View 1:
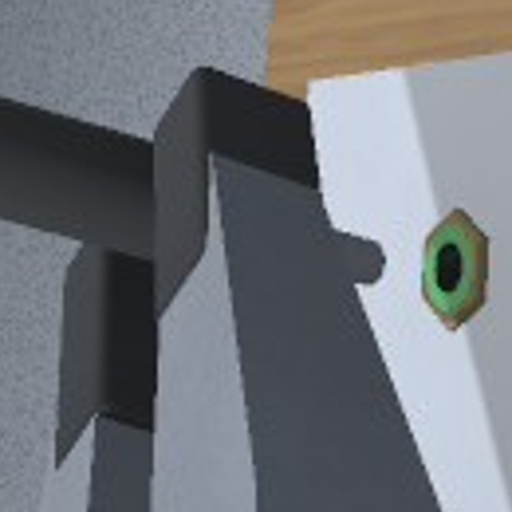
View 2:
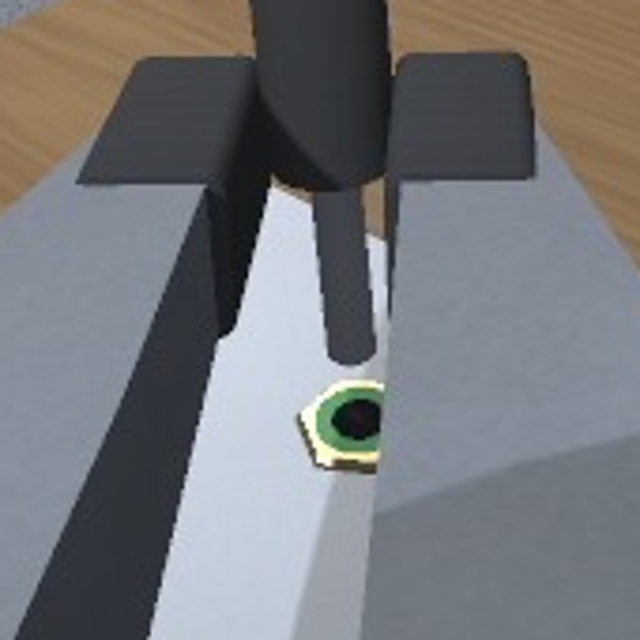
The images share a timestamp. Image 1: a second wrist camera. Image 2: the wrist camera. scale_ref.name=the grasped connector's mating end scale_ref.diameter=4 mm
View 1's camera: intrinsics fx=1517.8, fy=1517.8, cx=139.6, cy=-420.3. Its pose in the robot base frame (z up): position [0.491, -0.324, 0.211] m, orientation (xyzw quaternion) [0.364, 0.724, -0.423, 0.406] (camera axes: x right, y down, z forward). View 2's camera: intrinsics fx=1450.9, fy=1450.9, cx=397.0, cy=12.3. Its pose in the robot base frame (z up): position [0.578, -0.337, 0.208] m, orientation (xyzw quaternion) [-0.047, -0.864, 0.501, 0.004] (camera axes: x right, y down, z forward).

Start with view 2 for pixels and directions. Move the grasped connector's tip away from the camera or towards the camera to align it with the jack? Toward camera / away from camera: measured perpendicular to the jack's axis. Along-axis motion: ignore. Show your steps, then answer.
View 2: leading end at x=352, y=355, jack at x=359, y=419
View 1: leading end at x=378, y=265, jack at x=448, y=267
Let g be the gap along the axis, d the offset away from view 2's camera, and s the offset to the right in view 2
s ≈ -0.2 mm
In view 2 it looks 4.9 mm out along the axis: 0.7 g + 0.71 d = 4.9
In view 1 it looks 1.1 mm across the axis (down is positive): -0.65 d - 0.76 s = 1.1
Solving: g = 8.5 mm, d = -1.5 mm
Answer: Away
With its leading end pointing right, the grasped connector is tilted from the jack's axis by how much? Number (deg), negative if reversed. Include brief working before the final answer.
Leading end at x=352, y=355
30 mm back along its center line: x=319, y=12
If it were straight, that would be at x=328, y=34
The difference has a component of 8.1 px left
At about 14.1 px/mm, that's 8.1 / 14.1 = 0.6 mm
Its rear end leans asin(0.6 / 30) = 1° that way, so its leading end points right
Answer: +1
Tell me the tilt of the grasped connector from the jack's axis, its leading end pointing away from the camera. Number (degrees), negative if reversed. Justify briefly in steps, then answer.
If it were straight, the grasped connector would be seen about 47° from end-on
It's seen about 54° from end-on
Its rear end leans 54 - 47 = 7° away from the camera, so its leading end points towards the camera
Answer: -7
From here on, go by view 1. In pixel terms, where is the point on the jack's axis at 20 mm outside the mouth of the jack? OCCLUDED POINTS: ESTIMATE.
x=268, y=229
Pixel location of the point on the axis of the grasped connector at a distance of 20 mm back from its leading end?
x=184, y=209
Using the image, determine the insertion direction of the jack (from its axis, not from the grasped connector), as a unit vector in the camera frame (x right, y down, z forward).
[0.90, 0.32, 0.31]
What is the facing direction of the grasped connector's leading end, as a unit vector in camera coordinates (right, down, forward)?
[0.92, 0.34, 0.20]
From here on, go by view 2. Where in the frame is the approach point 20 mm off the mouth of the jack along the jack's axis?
x=345, y=230
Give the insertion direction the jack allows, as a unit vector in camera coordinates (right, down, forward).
[0.04, 0.87, 0.50]
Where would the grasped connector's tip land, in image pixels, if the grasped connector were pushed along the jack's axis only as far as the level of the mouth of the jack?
x=358, y=432
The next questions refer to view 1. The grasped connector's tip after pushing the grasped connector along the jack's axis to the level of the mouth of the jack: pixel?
x=453, y=280
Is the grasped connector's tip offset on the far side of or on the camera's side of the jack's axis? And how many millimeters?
1.0 mm to the camera's side
